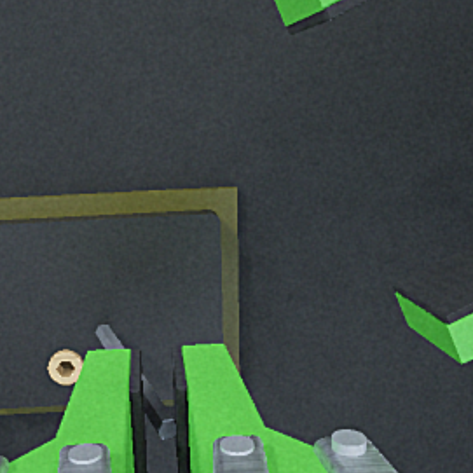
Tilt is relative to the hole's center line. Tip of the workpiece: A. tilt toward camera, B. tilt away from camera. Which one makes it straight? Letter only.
A
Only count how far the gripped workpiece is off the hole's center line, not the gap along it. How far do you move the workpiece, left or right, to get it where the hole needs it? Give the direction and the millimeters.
8.0 mm left
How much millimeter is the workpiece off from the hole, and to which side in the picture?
8.0 mm to the right
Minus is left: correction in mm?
-8.0 mm
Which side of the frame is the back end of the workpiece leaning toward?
Right
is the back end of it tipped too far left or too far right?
right
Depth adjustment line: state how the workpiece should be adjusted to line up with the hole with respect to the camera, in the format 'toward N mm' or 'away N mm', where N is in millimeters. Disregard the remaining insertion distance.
away 14.7 mm
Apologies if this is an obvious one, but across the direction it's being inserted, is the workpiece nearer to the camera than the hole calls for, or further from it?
nearer
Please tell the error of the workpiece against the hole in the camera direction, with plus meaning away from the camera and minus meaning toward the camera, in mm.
-14.7 mm
